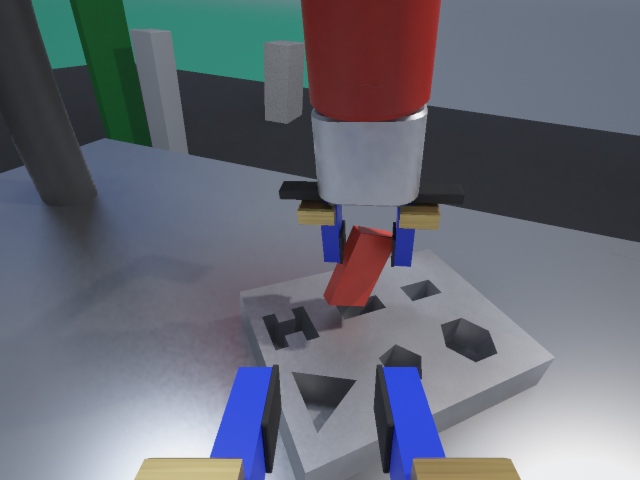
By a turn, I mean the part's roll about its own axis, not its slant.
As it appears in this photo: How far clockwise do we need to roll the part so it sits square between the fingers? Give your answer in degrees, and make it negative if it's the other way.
35

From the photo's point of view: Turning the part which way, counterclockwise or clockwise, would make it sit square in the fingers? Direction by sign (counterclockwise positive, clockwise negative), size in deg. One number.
-35

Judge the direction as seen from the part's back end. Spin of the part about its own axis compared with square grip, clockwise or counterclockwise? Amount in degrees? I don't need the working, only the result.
Counterclockwise, 35 deg

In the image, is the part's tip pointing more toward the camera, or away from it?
Away
